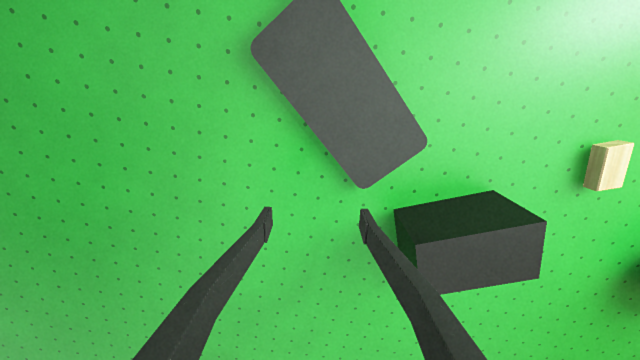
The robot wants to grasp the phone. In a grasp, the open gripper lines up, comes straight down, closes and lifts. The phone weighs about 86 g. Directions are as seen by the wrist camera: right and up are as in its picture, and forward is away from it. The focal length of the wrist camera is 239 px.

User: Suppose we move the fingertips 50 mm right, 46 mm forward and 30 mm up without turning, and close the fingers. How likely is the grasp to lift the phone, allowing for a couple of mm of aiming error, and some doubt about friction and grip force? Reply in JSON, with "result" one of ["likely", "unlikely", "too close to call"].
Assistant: {"result": "unlikely"}

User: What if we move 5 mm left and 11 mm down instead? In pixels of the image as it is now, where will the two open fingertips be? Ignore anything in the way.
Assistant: [266, 231] and [352, 232]

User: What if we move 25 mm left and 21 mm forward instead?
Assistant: [247, 212] and [324, 213]

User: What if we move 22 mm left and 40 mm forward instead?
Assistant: [256, 209] and [327, 210]

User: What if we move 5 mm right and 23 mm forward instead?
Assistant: [284, 211] and [361, 213]
